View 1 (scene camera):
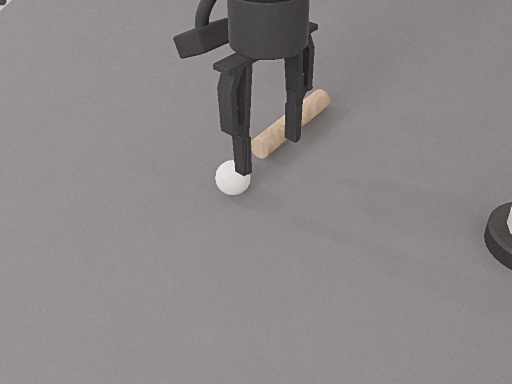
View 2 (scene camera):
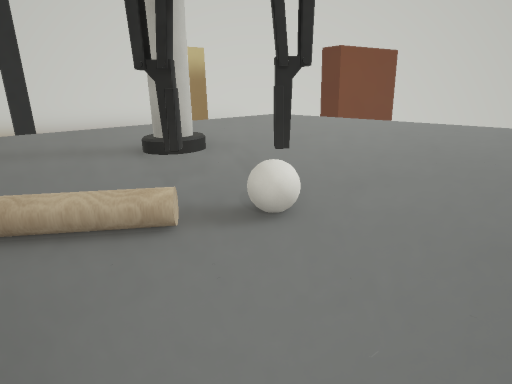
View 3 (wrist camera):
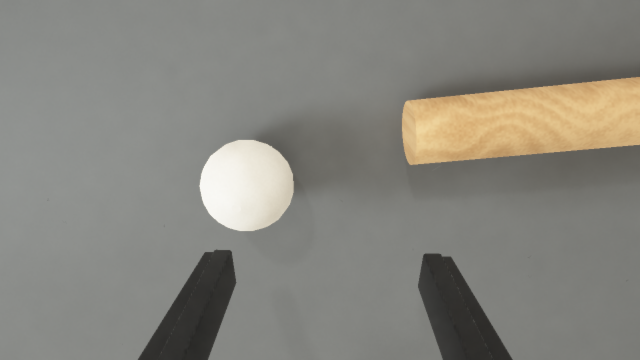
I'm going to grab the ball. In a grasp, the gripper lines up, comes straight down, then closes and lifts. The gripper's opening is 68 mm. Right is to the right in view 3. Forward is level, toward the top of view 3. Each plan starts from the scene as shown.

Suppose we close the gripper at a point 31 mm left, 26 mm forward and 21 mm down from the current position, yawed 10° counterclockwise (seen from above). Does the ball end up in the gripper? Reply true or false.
true

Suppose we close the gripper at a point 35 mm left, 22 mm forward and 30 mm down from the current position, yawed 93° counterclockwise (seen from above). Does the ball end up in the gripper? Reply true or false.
true

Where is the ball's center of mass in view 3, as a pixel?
(248, 185)

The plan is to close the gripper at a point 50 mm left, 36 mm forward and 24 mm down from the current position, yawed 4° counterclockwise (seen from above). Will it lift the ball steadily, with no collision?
No

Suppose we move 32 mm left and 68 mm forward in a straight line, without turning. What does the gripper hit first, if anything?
Nothing

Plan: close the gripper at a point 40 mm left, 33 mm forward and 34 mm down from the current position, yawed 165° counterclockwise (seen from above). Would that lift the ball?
Yes

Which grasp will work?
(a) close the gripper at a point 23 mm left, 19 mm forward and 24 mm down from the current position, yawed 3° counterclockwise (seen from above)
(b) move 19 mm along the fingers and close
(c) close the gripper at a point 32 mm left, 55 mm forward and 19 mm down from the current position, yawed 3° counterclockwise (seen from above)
(a)

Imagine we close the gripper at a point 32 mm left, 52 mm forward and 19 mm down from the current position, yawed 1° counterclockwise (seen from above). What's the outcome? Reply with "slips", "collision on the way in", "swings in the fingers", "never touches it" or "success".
never touches it

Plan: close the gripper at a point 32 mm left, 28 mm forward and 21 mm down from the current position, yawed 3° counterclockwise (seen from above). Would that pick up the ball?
Yes

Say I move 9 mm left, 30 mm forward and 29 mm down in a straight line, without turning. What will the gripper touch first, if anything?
The ball

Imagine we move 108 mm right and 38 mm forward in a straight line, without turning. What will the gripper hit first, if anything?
Nothing
